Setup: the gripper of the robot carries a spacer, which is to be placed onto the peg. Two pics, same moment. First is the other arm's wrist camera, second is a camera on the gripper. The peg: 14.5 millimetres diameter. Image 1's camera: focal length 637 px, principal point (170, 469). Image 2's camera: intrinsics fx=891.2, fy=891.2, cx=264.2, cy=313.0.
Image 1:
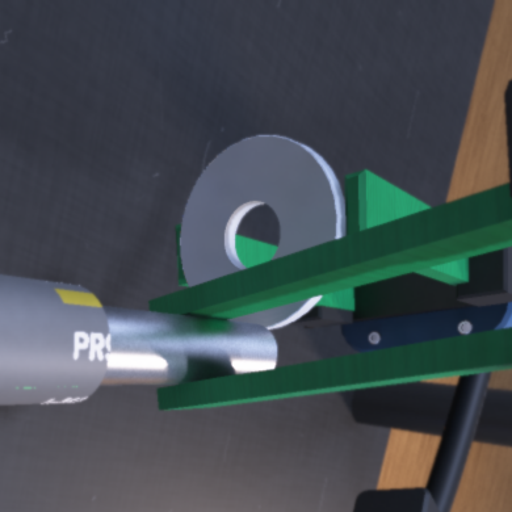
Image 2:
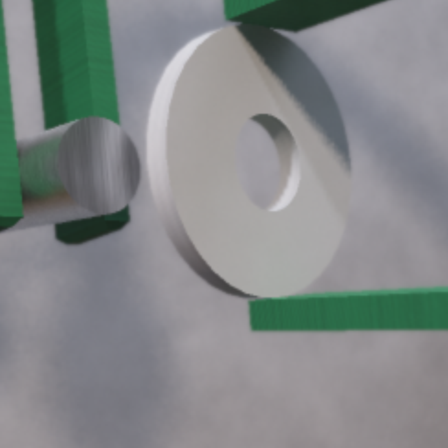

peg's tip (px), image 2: (100, 165)
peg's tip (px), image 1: (251, 353)
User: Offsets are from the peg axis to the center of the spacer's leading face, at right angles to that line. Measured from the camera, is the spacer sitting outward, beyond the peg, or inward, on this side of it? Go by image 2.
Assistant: Outward
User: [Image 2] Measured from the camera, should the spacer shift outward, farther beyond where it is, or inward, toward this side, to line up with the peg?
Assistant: Inward
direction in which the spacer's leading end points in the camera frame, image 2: [-0.73, 0.01, 0.68]
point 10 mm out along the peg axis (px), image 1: (272, 354)
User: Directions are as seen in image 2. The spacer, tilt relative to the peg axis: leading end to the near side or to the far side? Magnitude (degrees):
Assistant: 3.7 deg to the near side
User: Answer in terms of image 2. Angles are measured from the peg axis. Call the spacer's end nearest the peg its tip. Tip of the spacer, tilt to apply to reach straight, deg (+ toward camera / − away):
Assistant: -3.7°
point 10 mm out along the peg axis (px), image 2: (139, 155)
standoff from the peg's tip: 1.7 mm
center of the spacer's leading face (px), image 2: (248, 166)
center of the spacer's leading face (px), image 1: (251, 236)
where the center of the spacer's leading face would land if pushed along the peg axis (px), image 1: (247, 235)
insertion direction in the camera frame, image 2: [-0.68, 0.02, 0.73]
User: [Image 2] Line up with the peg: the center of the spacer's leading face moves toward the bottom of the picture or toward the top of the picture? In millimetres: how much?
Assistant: 5.3 mm up
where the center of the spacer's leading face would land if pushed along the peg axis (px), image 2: (241, 167)
